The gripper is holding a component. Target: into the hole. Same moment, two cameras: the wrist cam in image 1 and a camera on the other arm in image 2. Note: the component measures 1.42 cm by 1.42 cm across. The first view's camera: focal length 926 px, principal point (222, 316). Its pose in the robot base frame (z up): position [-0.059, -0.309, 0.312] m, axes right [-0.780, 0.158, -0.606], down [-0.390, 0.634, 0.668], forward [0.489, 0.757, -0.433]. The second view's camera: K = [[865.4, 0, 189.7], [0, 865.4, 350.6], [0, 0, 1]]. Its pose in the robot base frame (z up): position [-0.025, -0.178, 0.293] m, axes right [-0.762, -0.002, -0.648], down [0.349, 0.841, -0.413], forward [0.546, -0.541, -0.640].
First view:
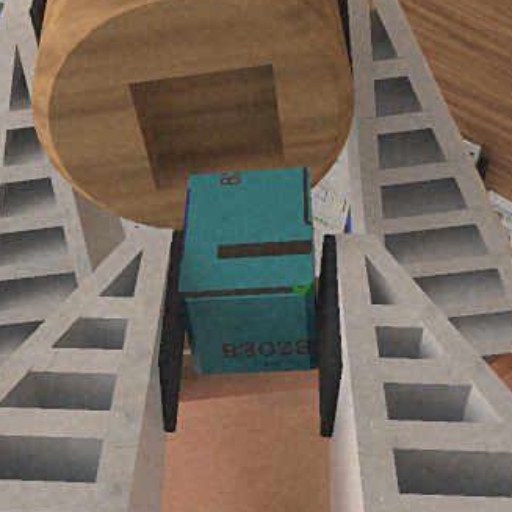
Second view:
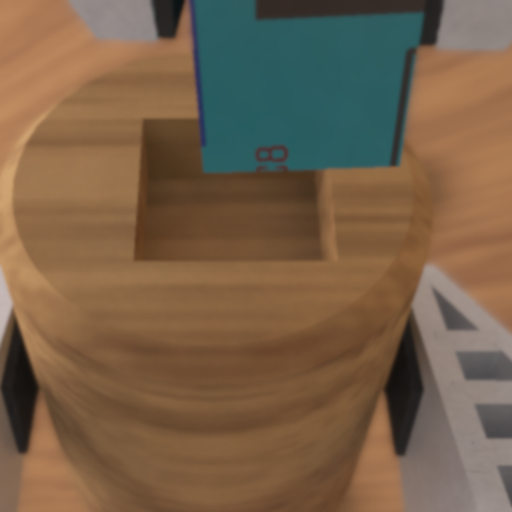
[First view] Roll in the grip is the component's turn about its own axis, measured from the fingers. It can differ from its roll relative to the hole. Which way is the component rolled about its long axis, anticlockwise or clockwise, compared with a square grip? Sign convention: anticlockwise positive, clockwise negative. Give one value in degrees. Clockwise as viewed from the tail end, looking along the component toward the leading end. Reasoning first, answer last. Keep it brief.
Across its leading end, its midline runs from (205, 214) to (304, 208)
Square in the fingers, that would run from (204, 210) to (304, 212)
So it's rolled about 7° anticlockwise
So: 7

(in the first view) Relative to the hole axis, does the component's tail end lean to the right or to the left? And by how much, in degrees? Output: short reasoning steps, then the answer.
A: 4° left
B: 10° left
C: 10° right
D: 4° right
Leading end at (254, 211)
20 mm back along its center line: (250, 332)
If it were straight, that would be at (263, 337)
The difference has a component of 12.2 px to the left
At about 9.16 px/mm, that's 12.2 / 9.16 = 1.3 mm
Its tail end leans asin(1.3 / 20) = 4° that way, so its leading end points to the right
So: A

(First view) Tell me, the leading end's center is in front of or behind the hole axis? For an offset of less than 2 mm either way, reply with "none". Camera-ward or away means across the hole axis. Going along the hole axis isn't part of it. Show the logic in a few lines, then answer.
The first view: leading end at (254, 211), hole at (211, 131)
The second view: leading end at (297, 115), hole at (234, 185)
Let g be the gap along the axis, d the offset away from the first view's camera, and s the offset to the right in the first view
s ≈ 5.0 mm
In the first view it looks 9.9 mm out along the axis: 0.62 g + 0.78 d - 0.03 s = 9.9
In the second view it looks 5.5 mm out along the axis: 0.69 g - 0.72 d - 0.04 s = 5.5
Solving: g = 11.9 mm, d = 3.5 mm
So: behind

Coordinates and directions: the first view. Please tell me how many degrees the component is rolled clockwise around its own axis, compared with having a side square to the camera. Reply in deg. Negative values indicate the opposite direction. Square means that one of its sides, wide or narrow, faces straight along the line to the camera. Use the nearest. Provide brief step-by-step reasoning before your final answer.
Across its leading end, its midline runs from (205, 214) to (304, 208)
Square to the camera, that would run from (204, 210) to (304, 212)
So it's rolled about 7° anticlockwise
So: -7

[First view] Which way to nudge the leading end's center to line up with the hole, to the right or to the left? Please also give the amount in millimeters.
5.0 mm left

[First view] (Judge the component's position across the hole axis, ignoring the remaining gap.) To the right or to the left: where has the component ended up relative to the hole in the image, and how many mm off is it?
To the right, 5.0 mm

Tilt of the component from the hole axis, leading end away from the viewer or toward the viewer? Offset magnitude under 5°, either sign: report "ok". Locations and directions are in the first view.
ok

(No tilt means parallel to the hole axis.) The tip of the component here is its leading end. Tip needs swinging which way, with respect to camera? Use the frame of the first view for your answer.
Toward the camera.

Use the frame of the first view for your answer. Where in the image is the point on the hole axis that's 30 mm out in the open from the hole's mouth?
(215, 306)

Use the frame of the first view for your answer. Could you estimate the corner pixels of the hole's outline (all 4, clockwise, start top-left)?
(128, 83), (272, 63), (286, 174), (157, 190)

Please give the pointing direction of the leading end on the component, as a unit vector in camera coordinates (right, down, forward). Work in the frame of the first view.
[0.04, -0.74, 0.67]

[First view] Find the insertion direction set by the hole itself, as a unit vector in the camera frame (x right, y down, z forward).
[-0.03, -0.76, 0.64]

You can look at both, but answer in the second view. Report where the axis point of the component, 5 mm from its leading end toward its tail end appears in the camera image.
(298, 61)

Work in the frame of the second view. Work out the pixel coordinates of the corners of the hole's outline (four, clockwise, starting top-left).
(142, 118), (324, 118), (338, 261), (133, 260)

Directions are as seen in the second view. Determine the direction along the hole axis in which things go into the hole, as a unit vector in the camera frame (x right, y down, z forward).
[0.02, 0.54, 0.84]

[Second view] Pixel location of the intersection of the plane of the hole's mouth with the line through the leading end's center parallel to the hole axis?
(286, 217)

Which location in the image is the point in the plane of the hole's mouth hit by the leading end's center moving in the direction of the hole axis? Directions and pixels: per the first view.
(250, 149)

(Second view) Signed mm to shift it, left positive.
4.9 mm
